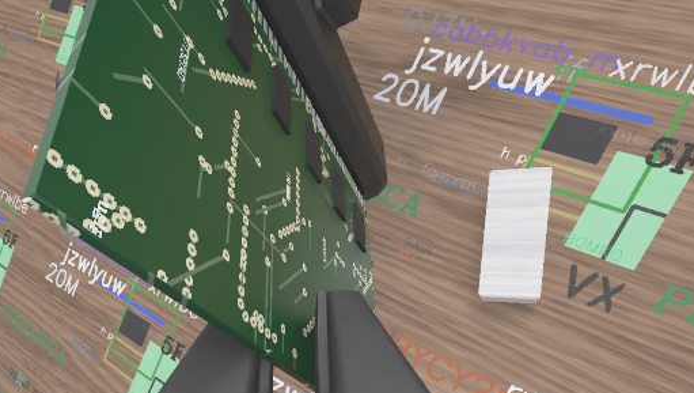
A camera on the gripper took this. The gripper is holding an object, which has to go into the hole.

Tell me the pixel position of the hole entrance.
[294, 71]
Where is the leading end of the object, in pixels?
[294, 80]
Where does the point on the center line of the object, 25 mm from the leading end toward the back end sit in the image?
[295, 167]
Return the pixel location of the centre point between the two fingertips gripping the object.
[294, 306]
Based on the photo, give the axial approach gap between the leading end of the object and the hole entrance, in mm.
6.5
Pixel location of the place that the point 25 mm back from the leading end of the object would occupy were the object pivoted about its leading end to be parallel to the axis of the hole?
[294, 167]
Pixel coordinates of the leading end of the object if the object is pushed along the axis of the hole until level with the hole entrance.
[295, 61]
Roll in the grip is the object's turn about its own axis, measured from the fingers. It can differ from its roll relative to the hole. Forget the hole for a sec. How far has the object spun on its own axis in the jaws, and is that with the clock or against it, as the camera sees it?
27 degrees against the clock
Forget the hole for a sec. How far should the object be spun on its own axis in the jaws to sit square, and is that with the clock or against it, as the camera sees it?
27 degrees with the clock
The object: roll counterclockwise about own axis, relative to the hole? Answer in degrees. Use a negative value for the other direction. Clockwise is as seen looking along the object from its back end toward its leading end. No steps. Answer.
0
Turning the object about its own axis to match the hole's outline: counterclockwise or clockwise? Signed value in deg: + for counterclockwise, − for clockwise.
0
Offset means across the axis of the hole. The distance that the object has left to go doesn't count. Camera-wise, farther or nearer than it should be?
Nearer
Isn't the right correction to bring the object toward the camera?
No
